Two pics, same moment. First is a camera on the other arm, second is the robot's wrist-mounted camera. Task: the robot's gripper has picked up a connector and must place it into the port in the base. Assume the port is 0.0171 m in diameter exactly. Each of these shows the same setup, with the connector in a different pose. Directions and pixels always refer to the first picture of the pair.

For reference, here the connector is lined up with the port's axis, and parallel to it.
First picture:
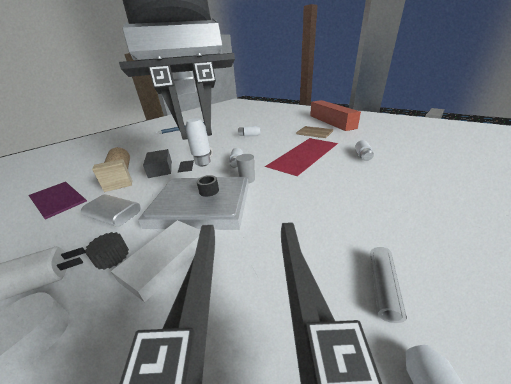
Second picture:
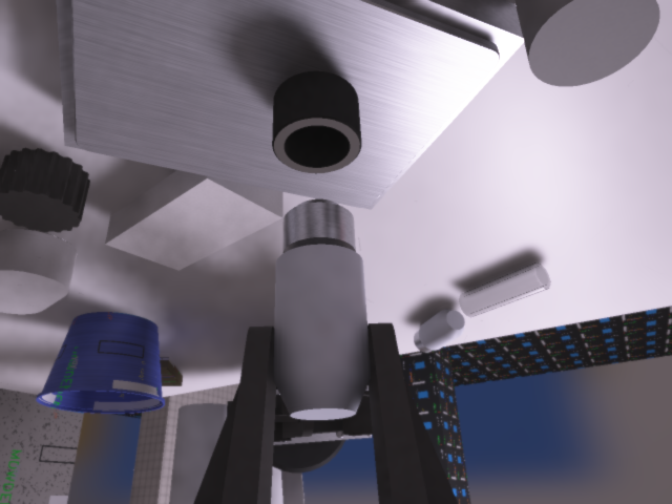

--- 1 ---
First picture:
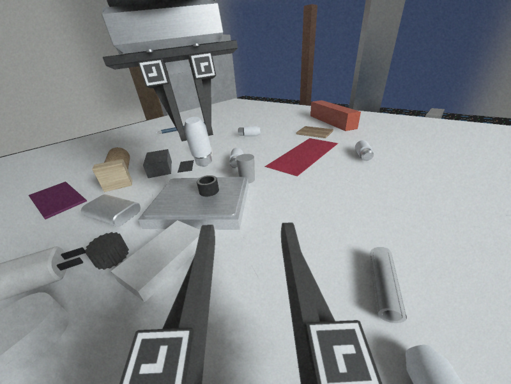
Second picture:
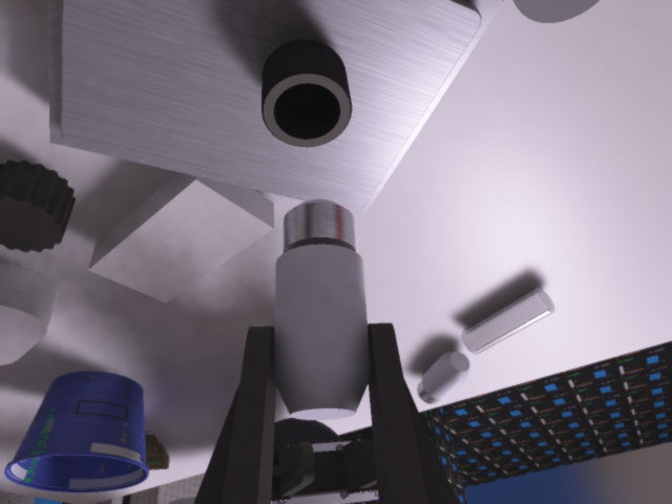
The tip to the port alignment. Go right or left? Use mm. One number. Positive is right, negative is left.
-1.3

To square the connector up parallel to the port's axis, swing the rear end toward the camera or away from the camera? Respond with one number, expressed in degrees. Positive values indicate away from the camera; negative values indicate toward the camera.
+11

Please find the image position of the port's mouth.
(206,180)

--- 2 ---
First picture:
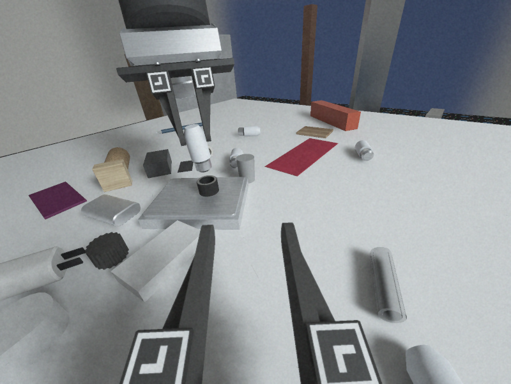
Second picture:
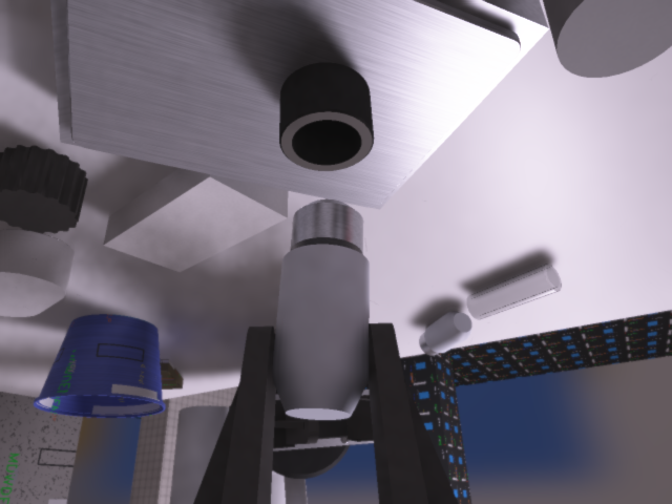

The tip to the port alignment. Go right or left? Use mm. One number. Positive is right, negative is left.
-0.2

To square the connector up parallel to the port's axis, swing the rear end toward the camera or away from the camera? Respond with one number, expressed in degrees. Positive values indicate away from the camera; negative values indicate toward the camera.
0

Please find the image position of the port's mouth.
(206,180)

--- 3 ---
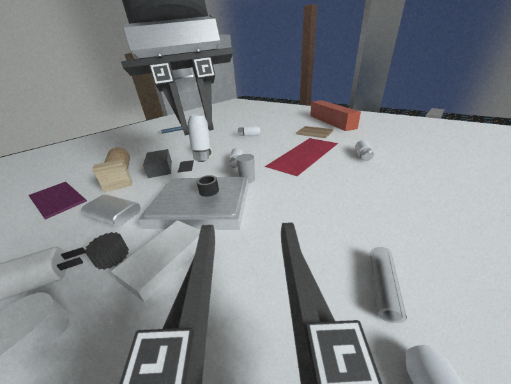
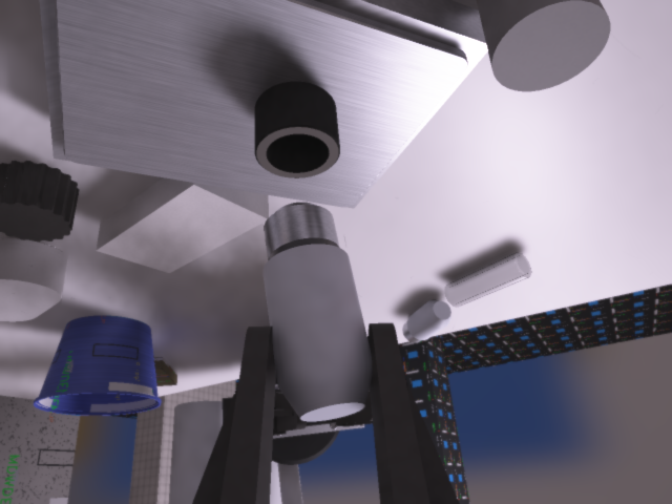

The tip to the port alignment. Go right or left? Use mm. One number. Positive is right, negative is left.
+0.9

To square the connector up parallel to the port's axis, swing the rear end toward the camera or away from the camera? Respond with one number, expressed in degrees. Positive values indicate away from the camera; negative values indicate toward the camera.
-3

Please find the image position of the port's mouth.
(206,180)
